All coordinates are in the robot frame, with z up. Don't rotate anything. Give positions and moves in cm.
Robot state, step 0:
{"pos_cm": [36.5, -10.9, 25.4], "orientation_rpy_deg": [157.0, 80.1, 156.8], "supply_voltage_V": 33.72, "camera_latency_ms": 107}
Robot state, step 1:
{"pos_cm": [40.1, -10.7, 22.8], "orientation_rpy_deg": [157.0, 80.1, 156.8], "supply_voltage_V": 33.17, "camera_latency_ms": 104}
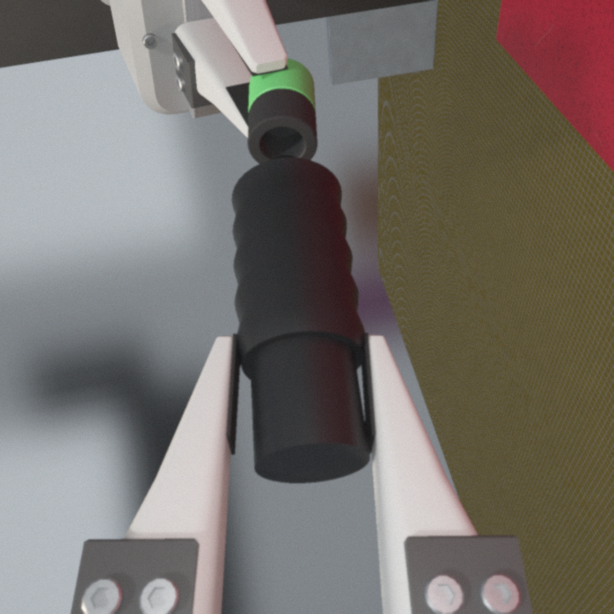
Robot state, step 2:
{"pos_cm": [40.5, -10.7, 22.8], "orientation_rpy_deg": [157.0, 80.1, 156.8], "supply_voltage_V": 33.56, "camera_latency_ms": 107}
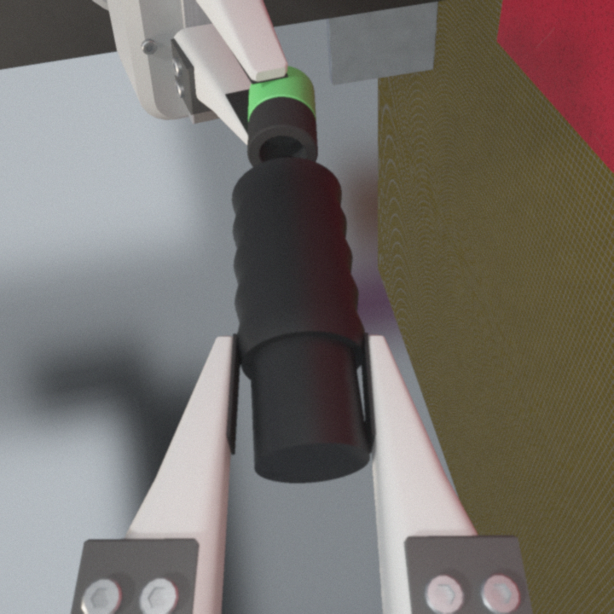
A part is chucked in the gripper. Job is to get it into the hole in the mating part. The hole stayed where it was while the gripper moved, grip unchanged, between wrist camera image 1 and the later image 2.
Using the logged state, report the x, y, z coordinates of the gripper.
[40.5, -10.7, 22.8]
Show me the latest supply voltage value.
33.56 V
